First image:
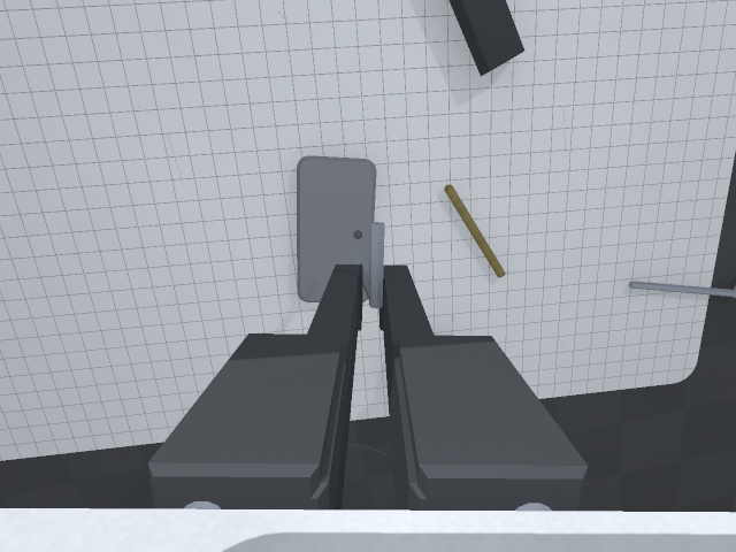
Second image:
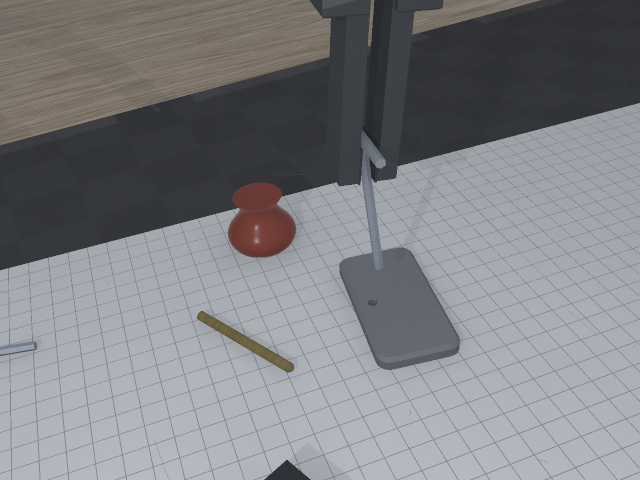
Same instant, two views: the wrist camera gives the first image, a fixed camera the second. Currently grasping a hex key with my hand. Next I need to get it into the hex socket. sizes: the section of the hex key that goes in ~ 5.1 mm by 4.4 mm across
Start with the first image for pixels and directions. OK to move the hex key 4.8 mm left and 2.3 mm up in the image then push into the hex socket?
No. That move goes the wrong way. Tilt the hex key's rear end 5° left and 2° up in the image, pivoting on its tip. Turn it 2° clockwise, as seen from its rear end. Move the hex key 4.8 mm right and 2.3 mm up in the image. Then slide it straight in.

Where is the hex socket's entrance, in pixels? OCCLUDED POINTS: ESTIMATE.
(357, 234)

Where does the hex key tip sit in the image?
(350, 246)

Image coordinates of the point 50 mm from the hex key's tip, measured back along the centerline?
(364, 274)

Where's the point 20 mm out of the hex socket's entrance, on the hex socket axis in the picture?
(359, 241)

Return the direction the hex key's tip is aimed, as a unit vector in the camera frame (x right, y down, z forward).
[-0.17, -0.33, 0.93]

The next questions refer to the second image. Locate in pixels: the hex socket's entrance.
(372, 302)

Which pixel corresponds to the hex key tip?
(378, 267)

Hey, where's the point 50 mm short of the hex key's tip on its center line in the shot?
(368, 189)

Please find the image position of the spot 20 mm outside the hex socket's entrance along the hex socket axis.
(371, 274)

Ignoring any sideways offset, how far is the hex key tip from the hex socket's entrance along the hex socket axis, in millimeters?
21.7 mm

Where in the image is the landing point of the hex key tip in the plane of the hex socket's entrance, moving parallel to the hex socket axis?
(379, 297)

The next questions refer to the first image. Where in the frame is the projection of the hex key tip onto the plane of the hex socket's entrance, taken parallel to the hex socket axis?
(349, 238)

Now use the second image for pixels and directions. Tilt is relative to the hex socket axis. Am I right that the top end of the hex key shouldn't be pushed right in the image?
No

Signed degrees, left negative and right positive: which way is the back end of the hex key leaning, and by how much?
-5°

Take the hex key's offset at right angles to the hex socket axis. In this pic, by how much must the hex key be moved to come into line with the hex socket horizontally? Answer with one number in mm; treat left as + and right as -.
+3.8 mm
